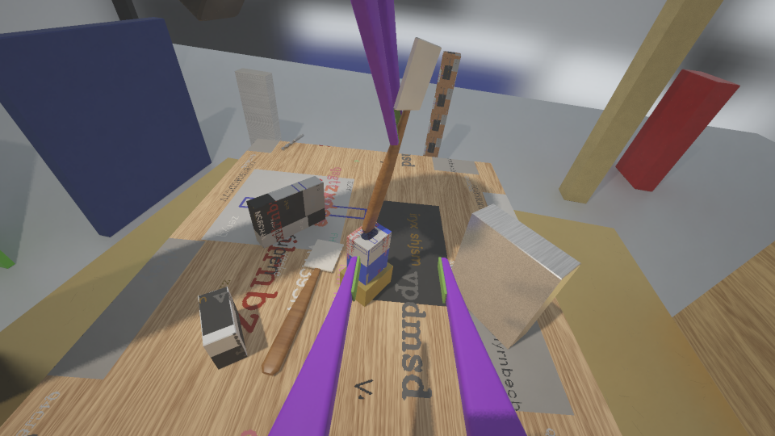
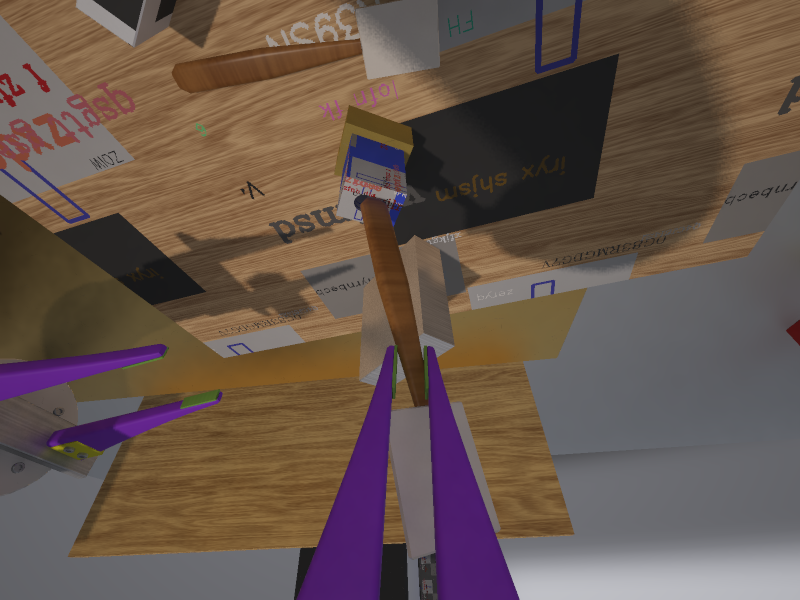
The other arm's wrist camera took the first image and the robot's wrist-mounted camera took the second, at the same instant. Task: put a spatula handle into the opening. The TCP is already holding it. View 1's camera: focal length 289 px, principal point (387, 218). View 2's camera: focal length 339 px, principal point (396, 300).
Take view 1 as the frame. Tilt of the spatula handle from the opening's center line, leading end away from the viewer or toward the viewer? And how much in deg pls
toward, 7 degrees

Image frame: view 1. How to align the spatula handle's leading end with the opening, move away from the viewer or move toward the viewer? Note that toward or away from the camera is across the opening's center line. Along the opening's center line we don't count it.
toward

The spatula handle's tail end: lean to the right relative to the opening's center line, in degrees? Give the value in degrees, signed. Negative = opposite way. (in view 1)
12

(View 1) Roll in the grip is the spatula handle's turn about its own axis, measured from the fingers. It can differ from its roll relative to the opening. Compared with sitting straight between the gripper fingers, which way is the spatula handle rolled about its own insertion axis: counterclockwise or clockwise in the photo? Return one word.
clockwise

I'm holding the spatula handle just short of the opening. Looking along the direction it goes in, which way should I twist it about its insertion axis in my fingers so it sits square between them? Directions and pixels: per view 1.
Counterclockwise

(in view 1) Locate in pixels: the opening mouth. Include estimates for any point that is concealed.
(369, 233)

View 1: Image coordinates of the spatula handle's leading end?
(366, 231)

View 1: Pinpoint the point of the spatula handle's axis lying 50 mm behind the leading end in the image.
(384, 179)

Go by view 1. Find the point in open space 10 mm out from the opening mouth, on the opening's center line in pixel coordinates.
(370, 225)

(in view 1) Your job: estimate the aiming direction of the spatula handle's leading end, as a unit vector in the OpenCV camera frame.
[-0.30, 0.81, 0.51]

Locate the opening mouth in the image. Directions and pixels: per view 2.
(370, 205)

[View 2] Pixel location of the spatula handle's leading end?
(372, 201)

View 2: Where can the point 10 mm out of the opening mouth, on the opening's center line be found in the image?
(370, 217)

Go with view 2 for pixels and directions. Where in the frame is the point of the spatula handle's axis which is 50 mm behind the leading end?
(392, 282)

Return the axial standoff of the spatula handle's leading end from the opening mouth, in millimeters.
1.1 mm

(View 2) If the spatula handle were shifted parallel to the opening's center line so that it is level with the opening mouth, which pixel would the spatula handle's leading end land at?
(372, 199)

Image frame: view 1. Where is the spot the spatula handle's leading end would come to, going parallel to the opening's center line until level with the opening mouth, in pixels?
(366, 232)

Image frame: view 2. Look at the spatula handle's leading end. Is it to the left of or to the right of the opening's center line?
right

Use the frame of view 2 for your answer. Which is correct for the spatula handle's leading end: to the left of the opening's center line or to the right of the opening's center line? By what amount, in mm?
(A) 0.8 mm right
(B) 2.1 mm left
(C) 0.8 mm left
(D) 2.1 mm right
A
